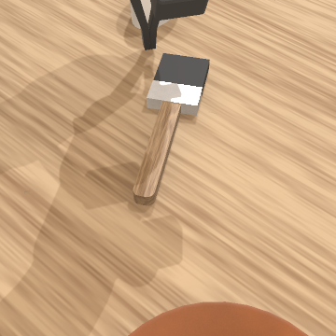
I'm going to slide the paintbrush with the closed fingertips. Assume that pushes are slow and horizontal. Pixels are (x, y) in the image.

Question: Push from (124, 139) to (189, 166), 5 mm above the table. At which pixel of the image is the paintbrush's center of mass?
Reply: (171, 107)

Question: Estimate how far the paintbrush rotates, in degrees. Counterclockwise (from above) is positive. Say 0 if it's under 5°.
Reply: 25
